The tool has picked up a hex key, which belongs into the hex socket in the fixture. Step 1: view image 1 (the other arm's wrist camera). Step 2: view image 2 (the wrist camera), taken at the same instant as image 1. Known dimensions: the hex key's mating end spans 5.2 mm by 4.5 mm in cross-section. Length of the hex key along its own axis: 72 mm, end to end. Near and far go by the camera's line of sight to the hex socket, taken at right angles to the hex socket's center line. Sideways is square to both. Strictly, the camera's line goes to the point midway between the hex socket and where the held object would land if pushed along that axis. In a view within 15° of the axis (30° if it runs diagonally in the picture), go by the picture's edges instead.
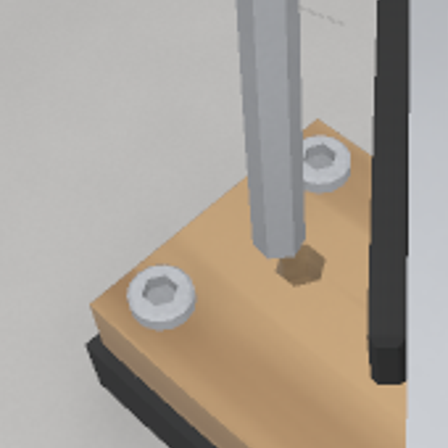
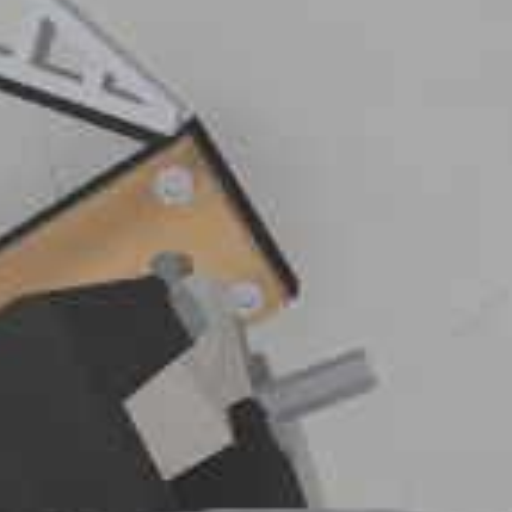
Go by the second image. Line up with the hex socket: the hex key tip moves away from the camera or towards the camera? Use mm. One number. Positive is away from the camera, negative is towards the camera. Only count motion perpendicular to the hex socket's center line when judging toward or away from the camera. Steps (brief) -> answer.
The second image: leading end at [163, 263], hex socket at [179, 265]
The first image: leading end at [279, 243], hex socket at [300, 265]
Let g be the gap along the axis, d the offset away from the second image's camera, and s the offset to the right in the second image
s ≈ -2.7 mm
In the second image it looks 0.6 mm out along the axis: 0.28 g + 0.96 d + 0.02 s = 0.6
In the first image it looks 2.2 mm out along the axis: 0.56 g - 0.15 d + 0.82 s = 2.2
Solving: g = 7.5 mm, d = -1.5 mm
Final answer: 1.5
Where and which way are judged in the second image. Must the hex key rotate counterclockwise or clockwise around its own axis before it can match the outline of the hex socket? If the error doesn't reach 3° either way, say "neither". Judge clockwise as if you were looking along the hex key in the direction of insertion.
counterclockwise
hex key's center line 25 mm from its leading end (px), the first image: [269, 34]
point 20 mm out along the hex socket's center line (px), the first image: [293, 141]
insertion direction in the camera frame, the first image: [-0.05, 0.70, 0.71]
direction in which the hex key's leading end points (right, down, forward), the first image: [-0.05, 0.80, 0.60]
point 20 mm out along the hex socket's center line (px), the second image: [166, 298]
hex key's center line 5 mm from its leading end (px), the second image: [164, 272]
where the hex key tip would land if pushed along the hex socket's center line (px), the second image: [168, 252]
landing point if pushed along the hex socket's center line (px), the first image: [282, 284]
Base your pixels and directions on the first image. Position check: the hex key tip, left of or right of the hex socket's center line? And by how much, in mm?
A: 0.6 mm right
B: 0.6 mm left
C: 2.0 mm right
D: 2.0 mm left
D
